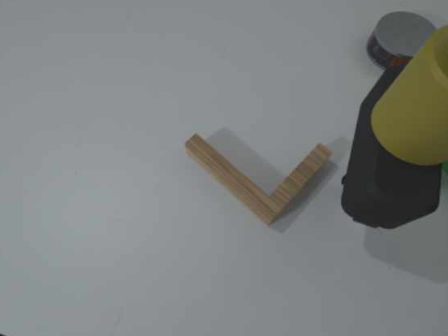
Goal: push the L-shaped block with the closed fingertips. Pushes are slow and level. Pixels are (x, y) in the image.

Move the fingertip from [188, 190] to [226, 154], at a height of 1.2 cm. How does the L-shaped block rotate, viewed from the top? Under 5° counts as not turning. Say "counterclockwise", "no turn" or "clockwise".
clockwise
